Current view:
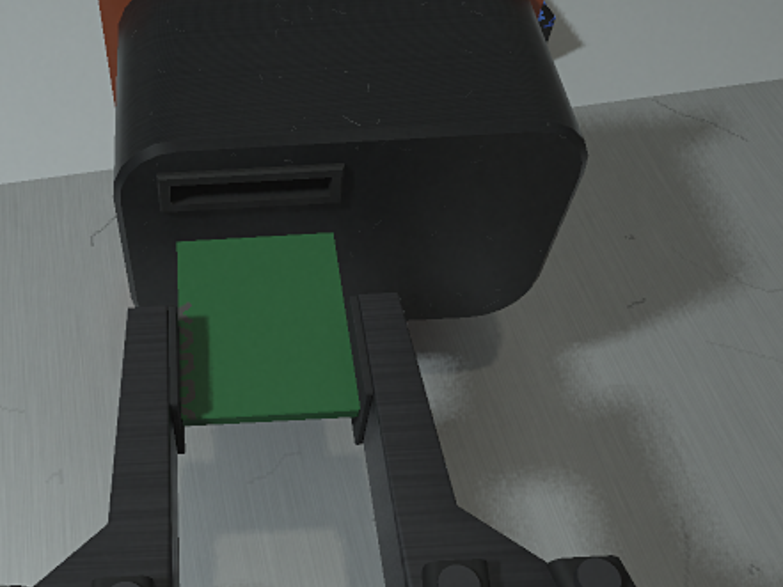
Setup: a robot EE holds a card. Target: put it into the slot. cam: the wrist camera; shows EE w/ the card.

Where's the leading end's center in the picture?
(254, 241)

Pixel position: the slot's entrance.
(250, 191)

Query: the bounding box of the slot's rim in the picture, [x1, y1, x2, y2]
[169, 177, 332, 205]

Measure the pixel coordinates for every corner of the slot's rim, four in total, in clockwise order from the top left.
(169, 186), (332, 177), (329, 196), (170, 205)

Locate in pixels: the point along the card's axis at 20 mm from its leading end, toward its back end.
(264, 346)

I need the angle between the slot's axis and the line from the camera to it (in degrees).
45

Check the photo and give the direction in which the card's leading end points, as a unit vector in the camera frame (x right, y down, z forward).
[-0.03, -0.84, 0.54]

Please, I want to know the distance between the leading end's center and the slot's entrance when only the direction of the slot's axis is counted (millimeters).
12

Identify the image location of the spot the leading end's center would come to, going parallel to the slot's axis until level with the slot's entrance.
(250, 187)

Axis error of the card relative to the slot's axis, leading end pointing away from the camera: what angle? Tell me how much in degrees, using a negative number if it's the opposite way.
0

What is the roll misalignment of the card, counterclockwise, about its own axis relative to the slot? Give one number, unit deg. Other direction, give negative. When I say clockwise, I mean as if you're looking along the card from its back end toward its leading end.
0

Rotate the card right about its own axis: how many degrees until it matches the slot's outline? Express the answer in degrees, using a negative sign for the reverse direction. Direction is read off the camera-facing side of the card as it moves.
0
